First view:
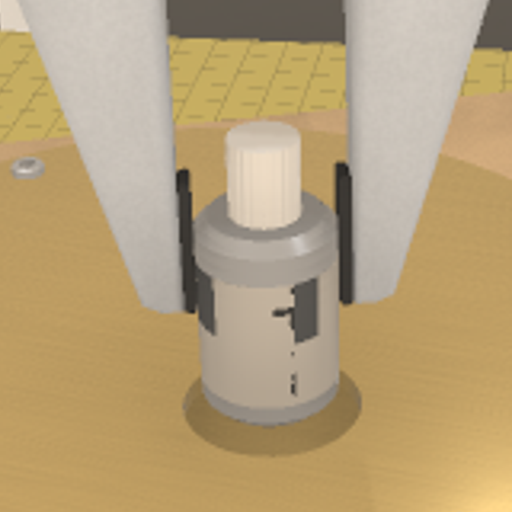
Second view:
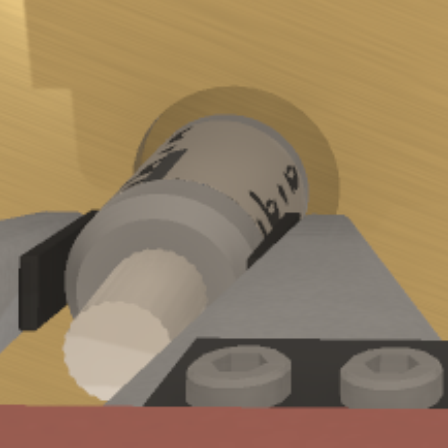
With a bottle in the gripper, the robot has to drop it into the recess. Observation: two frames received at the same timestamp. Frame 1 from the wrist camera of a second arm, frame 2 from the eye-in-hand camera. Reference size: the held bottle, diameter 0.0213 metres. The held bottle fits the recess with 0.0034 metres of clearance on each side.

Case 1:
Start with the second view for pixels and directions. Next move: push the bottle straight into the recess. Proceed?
Yes. It's lined up and straight, so guide it straight in.
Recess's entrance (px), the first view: [272, 402]
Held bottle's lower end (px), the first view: [270, 394]
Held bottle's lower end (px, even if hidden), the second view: [232, 185]
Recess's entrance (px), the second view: [236, 186]
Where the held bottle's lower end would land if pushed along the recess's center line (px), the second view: [234, 182]
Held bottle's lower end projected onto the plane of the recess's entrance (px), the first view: [271, 400]
